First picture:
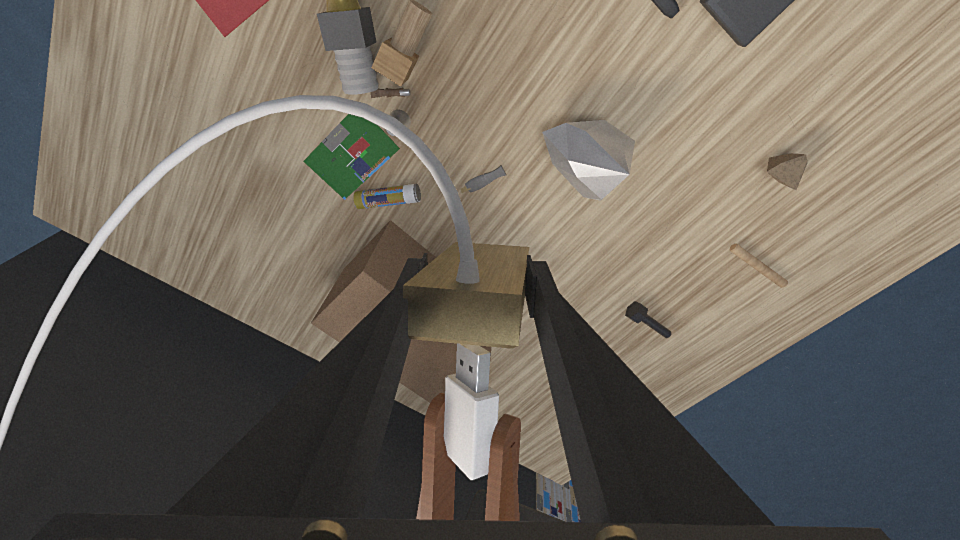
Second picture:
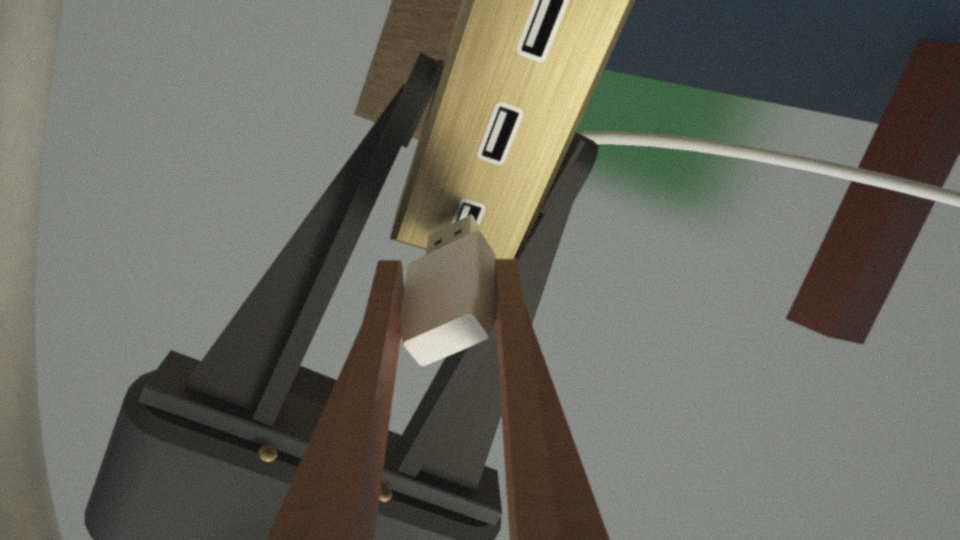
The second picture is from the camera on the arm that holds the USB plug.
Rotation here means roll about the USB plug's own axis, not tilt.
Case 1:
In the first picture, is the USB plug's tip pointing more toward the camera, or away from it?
Toward
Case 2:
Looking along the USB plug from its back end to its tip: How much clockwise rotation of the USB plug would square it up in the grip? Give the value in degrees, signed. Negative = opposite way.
29.4
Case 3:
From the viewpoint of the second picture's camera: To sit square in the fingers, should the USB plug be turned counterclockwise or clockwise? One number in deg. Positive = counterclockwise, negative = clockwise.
-29.4
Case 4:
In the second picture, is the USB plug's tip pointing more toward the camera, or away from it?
Away
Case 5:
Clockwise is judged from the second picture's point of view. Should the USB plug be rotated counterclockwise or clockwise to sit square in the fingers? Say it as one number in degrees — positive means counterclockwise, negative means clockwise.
-29.4
